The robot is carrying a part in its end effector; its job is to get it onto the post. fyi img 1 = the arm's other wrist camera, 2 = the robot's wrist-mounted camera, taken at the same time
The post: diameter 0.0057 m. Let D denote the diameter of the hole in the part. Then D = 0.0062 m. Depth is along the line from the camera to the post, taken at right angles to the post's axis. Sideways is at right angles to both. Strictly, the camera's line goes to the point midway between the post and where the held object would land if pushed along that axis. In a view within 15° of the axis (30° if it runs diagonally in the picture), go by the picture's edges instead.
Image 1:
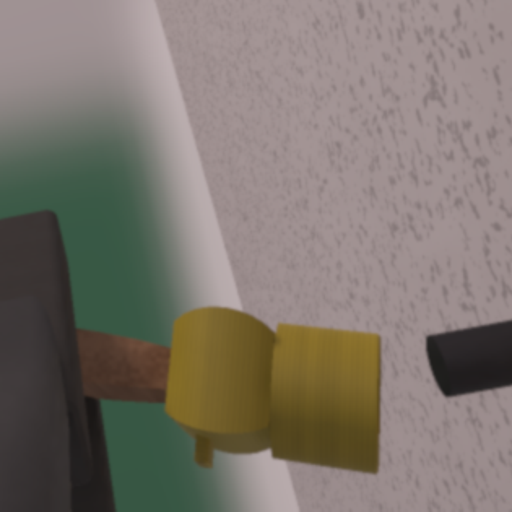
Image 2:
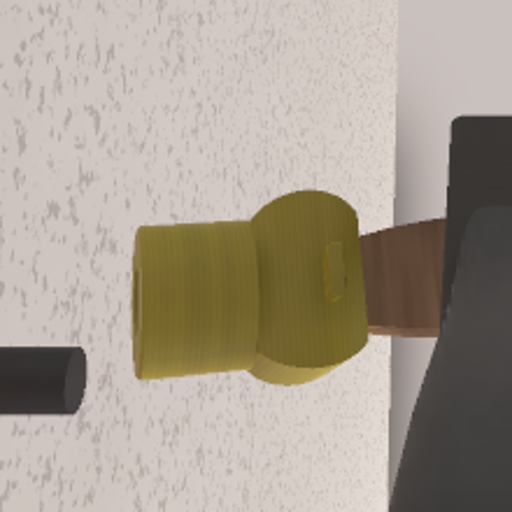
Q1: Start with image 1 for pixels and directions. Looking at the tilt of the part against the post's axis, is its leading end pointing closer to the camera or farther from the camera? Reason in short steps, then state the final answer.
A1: If it were straight, the part would be seen about 79° from end-on
It's seen about 90° from end-on
Its back end leans 90 - 79 = 11° farther from the camera, so its leading end points closer to the camera
Answer: closer

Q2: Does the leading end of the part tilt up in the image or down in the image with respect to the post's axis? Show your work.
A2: Leading end at (379, 403)
20 mm back along its center line: (178, 376)
If it were straight, that would be at (180, 439)
The difference has a component of 63.1 px up in the image
At about 10.35 px/mm, that's 63.1 / 10.35 = 6.1 mm
Its back end leans asin(6.1 / 20) = 18° that way, so its leading end points down in the image
Answer: down

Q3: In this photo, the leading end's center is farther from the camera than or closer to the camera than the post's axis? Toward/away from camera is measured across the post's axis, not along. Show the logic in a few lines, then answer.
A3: Image 1: leading end at (379, 403), post at (437, 366)
Image 2: leading end at (136, 302), post at (76, 380)
Let g be the gap along the axis, d the offset away from image 1's camera, and s the offset downward in image 1
s ≈ 2.3 mm
In image 1 it looks 6.3 mm out along the axis: 0.97 g + 0.25 d = 6.3
In image 2 it looks -6.6 mm across the axis (down is positive): -0.97 d - 0.25 s = -6.6
Solving: g = 4.9 mm, d = 6.2 mm
Answer: farther
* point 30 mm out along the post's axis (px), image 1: (124, 424)
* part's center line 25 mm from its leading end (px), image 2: (401, 280)
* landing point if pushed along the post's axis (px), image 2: (82, 302)
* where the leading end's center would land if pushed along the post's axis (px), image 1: (429, 394)
